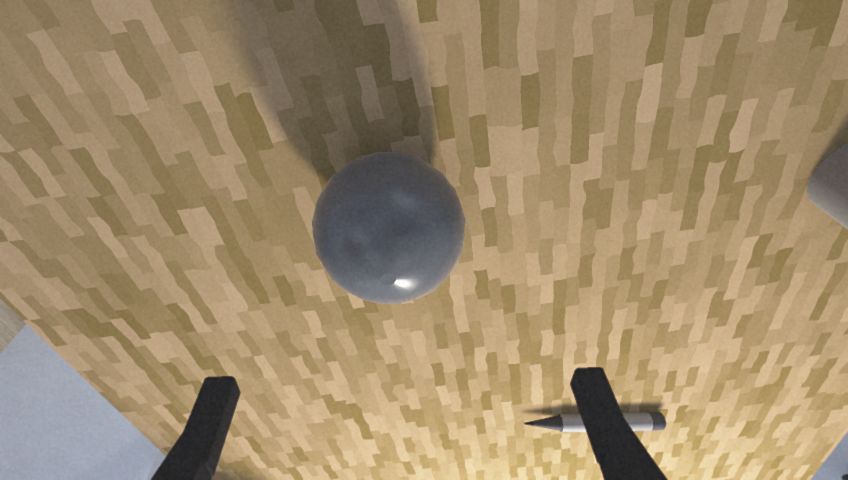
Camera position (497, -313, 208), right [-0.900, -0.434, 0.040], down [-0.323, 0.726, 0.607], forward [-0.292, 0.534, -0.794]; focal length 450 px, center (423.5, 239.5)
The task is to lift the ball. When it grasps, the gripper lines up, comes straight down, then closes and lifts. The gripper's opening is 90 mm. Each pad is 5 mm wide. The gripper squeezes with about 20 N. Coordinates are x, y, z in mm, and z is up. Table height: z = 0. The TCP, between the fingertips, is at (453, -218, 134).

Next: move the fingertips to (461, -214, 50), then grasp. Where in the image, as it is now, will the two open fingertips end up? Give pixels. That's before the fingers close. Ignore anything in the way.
(275, 210) and (490, 208)

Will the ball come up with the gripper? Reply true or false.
false
